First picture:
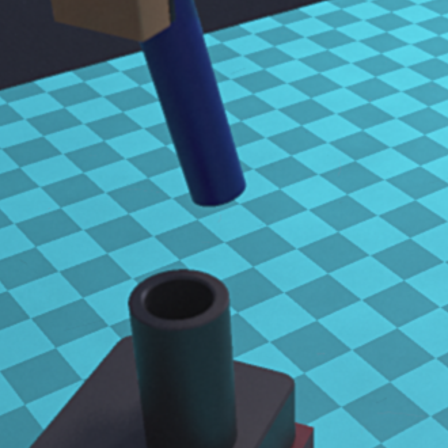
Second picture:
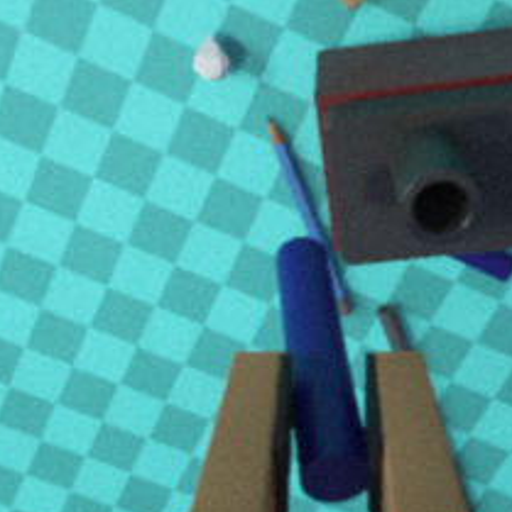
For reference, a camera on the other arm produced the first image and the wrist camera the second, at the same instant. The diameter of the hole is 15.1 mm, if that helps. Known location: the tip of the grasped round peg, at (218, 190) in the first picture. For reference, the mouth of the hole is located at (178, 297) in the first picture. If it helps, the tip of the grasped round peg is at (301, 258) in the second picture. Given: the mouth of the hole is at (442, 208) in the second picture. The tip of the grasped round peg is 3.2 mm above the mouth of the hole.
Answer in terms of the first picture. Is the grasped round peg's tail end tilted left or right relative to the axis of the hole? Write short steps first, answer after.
Leading end at (218, 190)
30 mm back along its center line: (184, 81)
If it were straight, that would be at (211, 77)
The difference has a component of 27.2 px left
At about 4.44 px/mm, that's 27.2 / 4.44 = 6.1 mm
Its tail end leans asin(6.1 / 30) = 12° that way, so its leading end points right
=> Left

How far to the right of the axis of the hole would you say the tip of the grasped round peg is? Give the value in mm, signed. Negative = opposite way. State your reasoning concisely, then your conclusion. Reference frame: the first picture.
Leading end at (218, 190), hole at (178, 297)
Gap along the axis ≈ 3.2 mm
Pushed straight in, it lands at (219, 201)
Its miss has a component of 47.4 px right
Scale that way ≈ 4.36 px/mm
Offset = 47.4 / 4.36 = 10.9 mm
=> +10.9

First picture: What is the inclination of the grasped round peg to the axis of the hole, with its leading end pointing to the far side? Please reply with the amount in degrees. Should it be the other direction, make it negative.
0

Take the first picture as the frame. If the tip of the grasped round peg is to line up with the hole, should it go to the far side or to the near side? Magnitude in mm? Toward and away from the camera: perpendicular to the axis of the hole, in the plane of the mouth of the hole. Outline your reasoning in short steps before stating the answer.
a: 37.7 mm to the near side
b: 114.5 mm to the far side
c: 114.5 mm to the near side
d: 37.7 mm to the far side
The first picture: leading end at (218, 190), hole at (178, 297)
The second picture: leading end at (301, 258), hole at (442, 208)
Let g be the gap along the axis, d the offset away from the first picture's camera, and s the offset to the right in the first picture
s ≈ 10.9 mm
In the first picture it looks 25.0 mm out along the axis: 0.8 g + 0.6 d - 0.02 s = 25.0
In the second picture it looks -39.3 mm across the axis (right is positive): -0.97 d - 0.25 s = -39.3
Solving: g = 3.2 mm, d = 37.7 mm
=> a
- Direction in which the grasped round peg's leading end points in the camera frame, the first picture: [0.19, 0.77, 0.61]
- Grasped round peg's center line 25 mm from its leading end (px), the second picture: (310, 317)
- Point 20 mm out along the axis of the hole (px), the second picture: (453, 239)
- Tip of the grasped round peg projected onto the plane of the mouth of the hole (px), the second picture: (301, 253)
